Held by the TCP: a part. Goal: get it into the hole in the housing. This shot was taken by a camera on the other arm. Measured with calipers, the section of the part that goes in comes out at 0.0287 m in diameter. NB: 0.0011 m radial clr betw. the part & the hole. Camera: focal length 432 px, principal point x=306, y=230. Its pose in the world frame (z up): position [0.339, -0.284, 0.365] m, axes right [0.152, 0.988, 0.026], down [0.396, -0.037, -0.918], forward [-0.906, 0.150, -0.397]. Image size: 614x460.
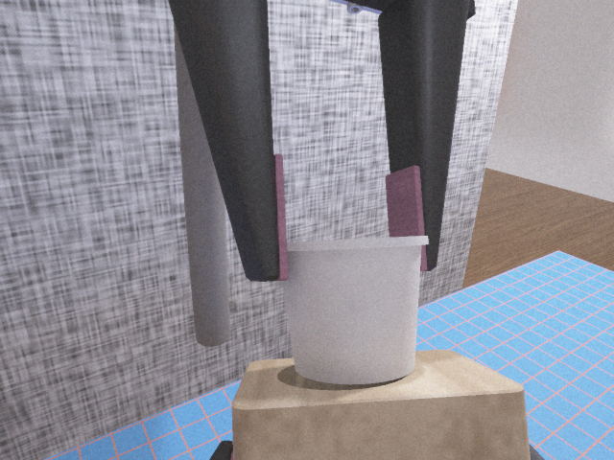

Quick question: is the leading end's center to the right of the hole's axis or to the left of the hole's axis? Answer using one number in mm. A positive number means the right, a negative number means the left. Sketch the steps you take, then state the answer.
Leading end at x=354, y=364, hole at x=341, y=371
Gap along the axis ≈ 1.1 mm
Pushed straight in, it lands at x=354, y=369
Its miss has a component of 12.4 px to the right
Scale that way ≈ 4.17 px/mm
Offset = 12.4 / 4.17 = 3.0 mm
So: 3.0
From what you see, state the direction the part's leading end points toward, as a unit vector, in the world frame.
[0.42, 0.01, -0.91]
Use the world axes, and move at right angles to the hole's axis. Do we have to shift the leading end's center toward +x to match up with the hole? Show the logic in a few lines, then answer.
Move to the right ≈ -3.0 mm, along [0.20, 0.97, 0.11]
Move away from the viewer ≈ -2.2 mm, along [-0.85, 0.23, -0.47]
x: -3.0 × 0.2 + -2.2 × -0.85 = 1.3 mm
So: yes
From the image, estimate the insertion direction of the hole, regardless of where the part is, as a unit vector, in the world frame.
[0.48, 0.00, -0.88]
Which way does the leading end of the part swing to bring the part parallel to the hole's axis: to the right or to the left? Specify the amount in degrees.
right, 1°
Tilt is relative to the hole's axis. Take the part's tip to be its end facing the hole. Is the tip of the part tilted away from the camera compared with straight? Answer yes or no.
yes
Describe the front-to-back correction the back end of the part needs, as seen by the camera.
Leaning away from the camera
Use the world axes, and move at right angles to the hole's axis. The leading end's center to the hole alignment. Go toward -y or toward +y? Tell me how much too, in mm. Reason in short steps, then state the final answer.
Move to the right ≈ -3.0 mm, along [0.20, 0.97, 0.11]
Move away from the viewer ≈ -2.2 mm, along [-0.85, 0.23, -0.47]
y: -3.0 × 0.97 + -2.2 × 0.23 = -3.4 mm
So: -y, 3.4 mm
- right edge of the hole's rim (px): x=407, y=369
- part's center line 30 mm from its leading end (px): x=347, y=241
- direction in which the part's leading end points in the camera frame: [0.05, 1.00, -0.02]
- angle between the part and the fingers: 4°
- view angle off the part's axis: 74°
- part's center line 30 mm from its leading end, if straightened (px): x=346, y=241
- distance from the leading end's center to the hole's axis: 3.7 mm
